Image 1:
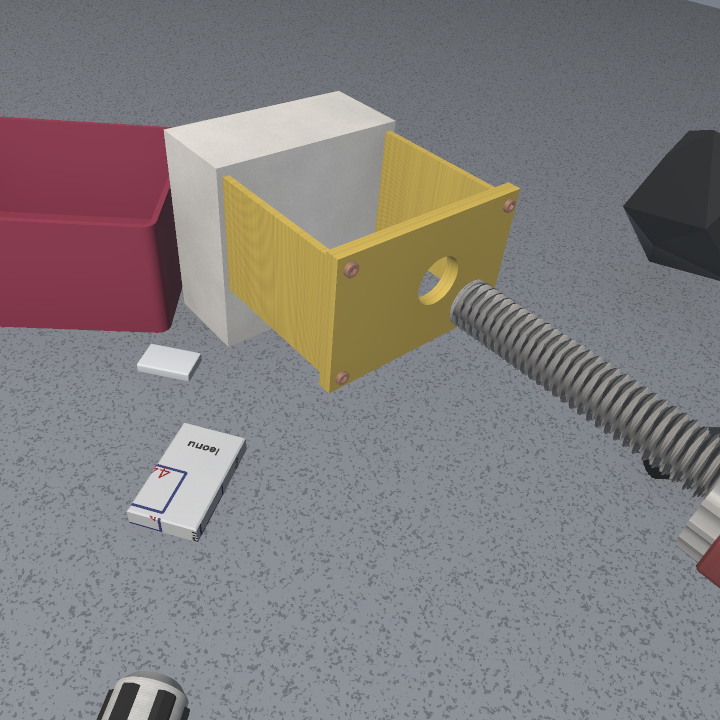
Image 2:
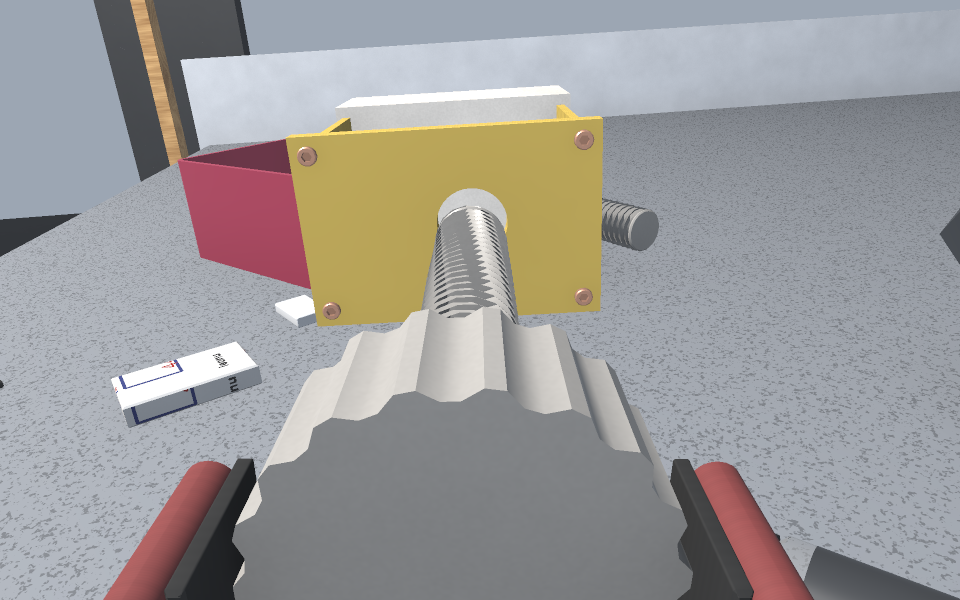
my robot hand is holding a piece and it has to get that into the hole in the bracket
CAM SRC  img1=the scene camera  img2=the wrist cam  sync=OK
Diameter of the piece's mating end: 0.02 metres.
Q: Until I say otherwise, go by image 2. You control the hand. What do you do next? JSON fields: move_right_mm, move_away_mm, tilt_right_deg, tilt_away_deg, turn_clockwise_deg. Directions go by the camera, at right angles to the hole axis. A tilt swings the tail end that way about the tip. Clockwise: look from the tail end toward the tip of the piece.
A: {"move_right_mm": 0.3, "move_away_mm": -0.2, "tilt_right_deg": 0, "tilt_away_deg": 0, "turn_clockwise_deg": 0}
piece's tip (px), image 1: (466, 301)
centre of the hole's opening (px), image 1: (438, 281)
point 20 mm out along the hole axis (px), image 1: (476, 307)
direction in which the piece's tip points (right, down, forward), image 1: [-0.64, -0.55, 0.54]
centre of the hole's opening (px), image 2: (472, 223)
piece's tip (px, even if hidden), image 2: (470, 238)
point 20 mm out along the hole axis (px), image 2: (471, 243)
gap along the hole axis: 15.4 mm
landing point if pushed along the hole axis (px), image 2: (471, 223)
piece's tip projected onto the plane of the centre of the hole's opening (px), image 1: (437, 281)
